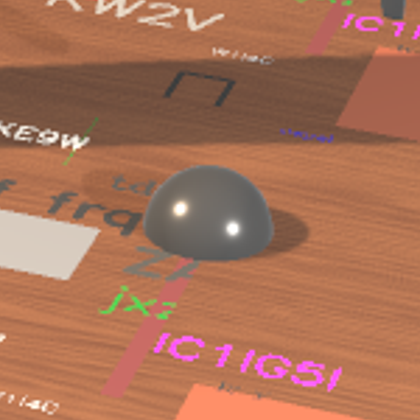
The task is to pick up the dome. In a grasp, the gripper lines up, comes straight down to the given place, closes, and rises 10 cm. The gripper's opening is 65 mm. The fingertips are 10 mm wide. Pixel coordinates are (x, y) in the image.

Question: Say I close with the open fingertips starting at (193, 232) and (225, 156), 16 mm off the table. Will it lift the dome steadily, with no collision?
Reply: No.
